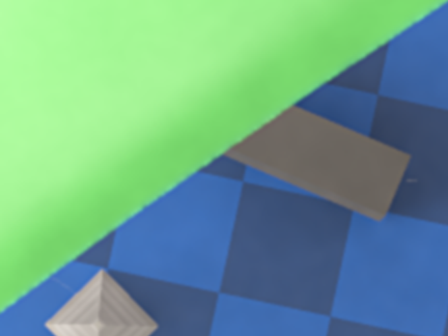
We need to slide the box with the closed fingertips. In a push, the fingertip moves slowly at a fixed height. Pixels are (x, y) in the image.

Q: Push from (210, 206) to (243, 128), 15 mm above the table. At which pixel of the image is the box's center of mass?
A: (312, 154)

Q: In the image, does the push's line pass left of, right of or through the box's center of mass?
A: Left of it

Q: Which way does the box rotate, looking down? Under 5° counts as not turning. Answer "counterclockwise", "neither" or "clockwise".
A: clockwise
